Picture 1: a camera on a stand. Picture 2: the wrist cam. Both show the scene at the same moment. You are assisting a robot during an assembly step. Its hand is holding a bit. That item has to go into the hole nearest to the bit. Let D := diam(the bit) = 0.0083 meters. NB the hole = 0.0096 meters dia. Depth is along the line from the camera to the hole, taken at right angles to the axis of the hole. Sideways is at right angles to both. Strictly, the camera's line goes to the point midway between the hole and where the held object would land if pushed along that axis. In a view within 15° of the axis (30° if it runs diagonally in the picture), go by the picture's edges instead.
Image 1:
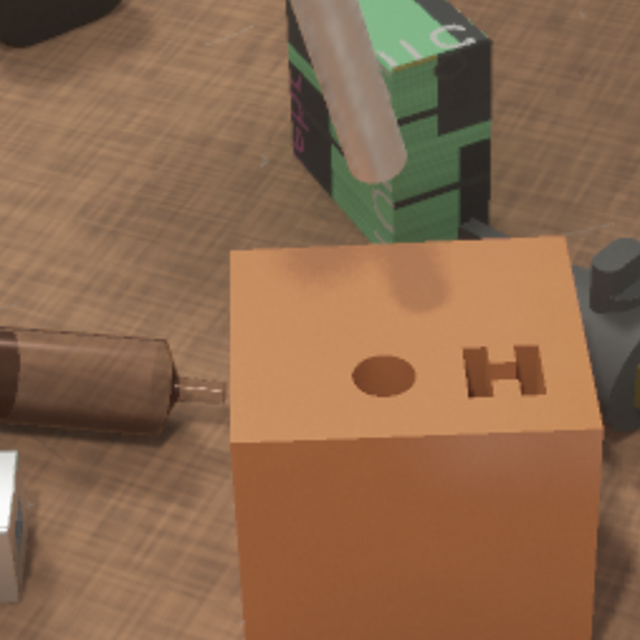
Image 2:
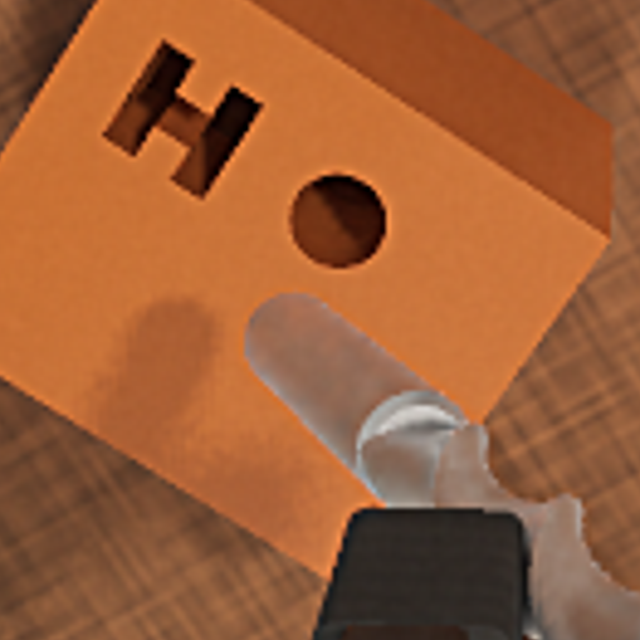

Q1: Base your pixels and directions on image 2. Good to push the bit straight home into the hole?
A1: Not yet. Tilt the bit's back end 14° left and 14° away from the camera, pivoting on its leading end. Then guide it straight in.
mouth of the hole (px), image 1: [384, 375]
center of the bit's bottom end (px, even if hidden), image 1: [378, 163]
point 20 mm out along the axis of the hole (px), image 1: [381, 271]
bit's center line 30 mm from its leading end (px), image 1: [332, 23]
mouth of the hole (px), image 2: [338, 221]
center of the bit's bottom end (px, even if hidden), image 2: [290, 339]
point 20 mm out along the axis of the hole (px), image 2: [314, 277]
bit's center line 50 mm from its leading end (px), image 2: [439, 472]
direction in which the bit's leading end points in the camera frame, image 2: [-0.30, -0.17, 0.94]
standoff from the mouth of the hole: 39.4 mm
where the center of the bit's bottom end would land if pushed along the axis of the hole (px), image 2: [341, 219]
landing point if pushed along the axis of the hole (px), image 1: [383, 377]
